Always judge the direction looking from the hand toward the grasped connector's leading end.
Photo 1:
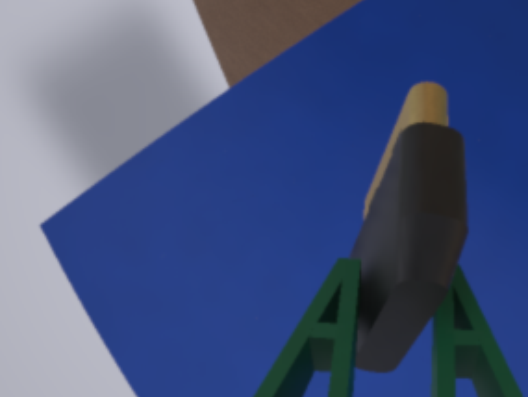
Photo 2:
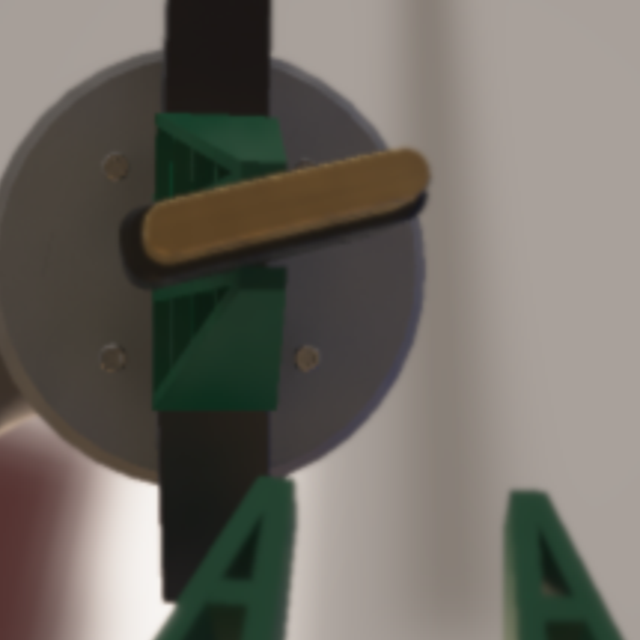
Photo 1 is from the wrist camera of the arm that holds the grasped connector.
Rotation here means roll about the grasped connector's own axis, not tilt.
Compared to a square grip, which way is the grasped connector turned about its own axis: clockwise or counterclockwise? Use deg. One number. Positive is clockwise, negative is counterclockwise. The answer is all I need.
14
